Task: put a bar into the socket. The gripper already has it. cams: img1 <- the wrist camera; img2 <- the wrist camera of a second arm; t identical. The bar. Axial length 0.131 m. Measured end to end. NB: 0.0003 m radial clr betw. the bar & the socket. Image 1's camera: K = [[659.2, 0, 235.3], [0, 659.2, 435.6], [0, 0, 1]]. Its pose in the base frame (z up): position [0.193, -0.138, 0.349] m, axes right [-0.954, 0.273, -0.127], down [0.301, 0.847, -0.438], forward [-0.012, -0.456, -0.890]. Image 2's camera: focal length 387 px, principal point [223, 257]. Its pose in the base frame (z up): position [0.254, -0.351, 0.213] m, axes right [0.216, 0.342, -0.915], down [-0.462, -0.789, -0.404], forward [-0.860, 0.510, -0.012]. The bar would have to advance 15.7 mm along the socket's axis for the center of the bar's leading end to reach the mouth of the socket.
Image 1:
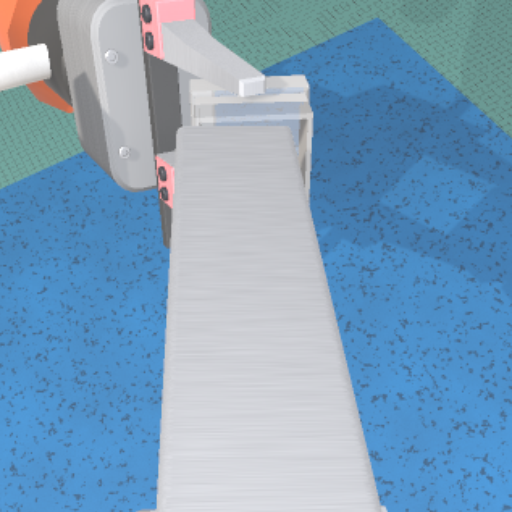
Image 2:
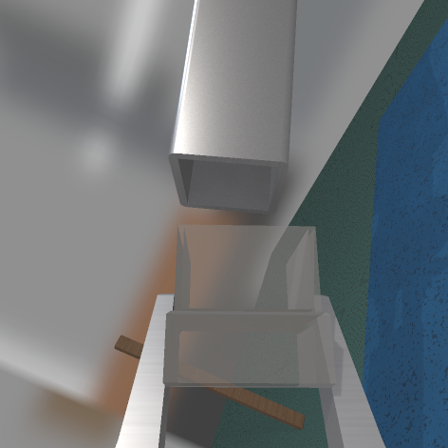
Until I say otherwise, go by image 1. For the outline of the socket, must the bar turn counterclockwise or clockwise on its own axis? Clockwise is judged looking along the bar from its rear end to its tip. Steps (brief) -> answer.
Across its tip, its midline runs from [178, 182] to [288, 181]
Matched to the socket, that would run from [179, 184] to [288, 179]
So it's rolled about 2° clockwise
So: counterclockwise

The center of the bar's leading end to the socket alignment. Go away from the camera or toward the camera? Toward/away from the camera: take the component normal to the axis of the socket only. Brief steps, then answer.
Image 1: tip at [233, 182], socket at [254, 176]
Image 2: tip at [227, 187], socket at [241, 248]
Let g be the gap along the axis, d the offset away from image 1's camera, and s the offset to the right in image 1
s ≈ -5.9 mm
In image 1 it looks 0.6 mm out along the axis: 0.34 g + 0.94 d + 0.04 s = 0.6
In image 2 it looks 17.0 mm out along the axis: 0.94 g - 0.06 d - 0.33 s = 17.0
Solving: g = 15.7 mm, d = -4.8 mm
So: away

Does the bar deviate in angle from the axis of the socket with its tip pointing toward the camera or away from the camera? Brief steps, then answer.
If it were straight, the bar would be seen about 20° from end-on
It's seen about 26° from end-on
Its rear end leans 26 - 20 = 6° away from the camera, so its tip points toward the camera
So: toward

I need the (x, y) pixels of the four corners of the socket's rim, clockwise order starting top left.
[199, 123], [307, 118], [303, 223], [205, 227]

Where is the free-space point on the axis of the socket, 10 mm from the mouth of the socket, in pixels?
[255, 188]

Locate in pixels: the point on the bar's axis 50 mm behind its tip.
[242, 286]

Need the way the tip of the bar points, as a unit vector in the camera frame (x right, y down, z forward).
[-0.04, -0.73, 0.69]

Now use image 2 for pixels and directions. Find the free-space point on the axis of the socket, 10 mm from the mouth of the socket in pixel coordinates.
[241, 215]

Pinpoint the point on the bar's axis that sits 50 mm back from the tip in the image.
[242, 48]

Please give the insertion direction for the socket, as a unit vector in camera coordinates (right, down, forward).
[0.00, 0.95, -0.31]

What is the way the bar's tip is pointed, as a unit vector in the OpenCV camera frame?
[-0.10, 0.94, -0.31]

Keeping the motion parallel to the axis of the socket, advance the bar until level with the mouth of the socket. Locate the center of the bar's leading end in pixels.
[227, 240]

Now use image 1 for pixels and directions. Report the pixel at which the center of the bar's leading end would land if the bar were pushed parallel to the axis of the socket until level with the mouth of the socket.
[232, 162]
